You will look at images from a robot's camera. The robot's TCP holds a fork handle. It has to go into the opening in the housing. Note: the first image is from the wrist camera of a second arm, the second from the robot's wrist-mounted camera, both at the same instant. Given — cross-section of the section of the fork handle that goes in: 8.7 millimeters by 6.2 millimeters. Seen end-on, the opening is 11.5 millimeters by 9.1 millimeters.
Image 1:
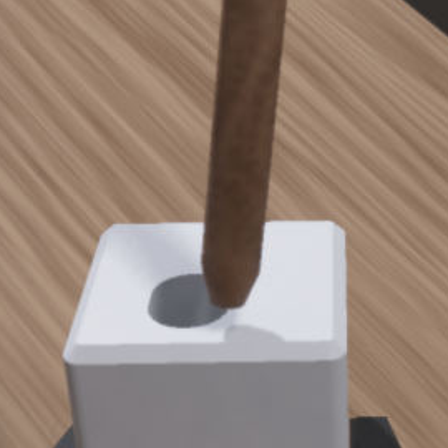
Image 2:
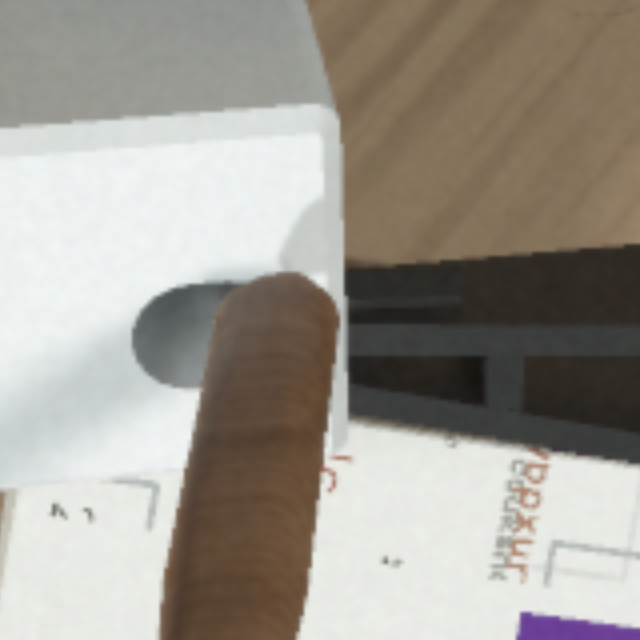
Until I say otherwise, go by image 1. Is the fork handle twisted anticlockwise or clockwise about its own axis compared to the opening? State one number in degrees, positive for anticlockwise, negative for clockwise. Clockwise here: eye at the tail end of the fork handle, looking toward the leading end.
6
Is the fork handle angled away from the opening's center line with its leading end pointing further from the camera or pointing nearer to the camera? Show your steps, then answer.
If it were straight, the fork handle would be seen about 58° from end-on
It's seen about 68° from end-on
Its tail end leans 68 - 58 = 10° further from the camera, so its leading end points nearer to the camera
Final answer: nearer
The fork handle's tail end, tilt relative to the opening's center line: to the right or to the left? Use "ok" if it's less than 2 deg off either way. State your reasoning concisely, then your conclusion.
Leading end at (227, 299)
20 mm back along its center line: (243, 119)
If it were straight, that would be at (215, 129)
The difference has a component of 29.4 px to the right
At about 9.95 px/mm, that's 29.4 / 9.95 = 3.0 mm
Its tail end leans asin(3.0 / 20) = 9° that way, so its leading end points to the left
Final answer: right
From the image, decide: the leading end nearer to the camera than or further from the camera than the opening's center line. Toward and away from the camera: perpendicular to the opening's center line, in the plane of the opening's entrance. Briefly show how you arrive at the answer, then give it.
Image 1: leading end at (227, 299), opening at (189, 300)
Image 2: leading end at (281, 296), opening at (211, 335)
Let g be the gap along the axis, d the offset away from image 1's camera, and s the offset to the right in image 1
s ≈ 4.1 mm
In image 1 it looks -0.3 mm out along the axis: 0.85 g + 0.53 d - 0.01 s = -0.3
In image 2 it looks 5.4 mm across the axis (right is positive): -1.0 d - 0.02 s = 5.4
Solving: g = 3.1 mm, d = -5.5 mm
Final answer: nearer
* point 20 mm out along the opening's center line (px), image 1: (176, 137)
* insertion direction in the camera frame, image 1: [0.01, 0.87, 0.49]
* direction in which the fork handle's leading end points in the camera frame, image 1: [-0.12, 0.94, 0.32]
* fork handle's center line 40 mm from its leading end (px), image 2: (236, 582)
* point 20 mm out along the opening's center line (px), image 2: (241, 496)
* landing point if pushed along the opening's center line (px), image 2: (276, 274)
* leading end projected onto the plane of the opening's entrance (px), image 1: (229, 323)
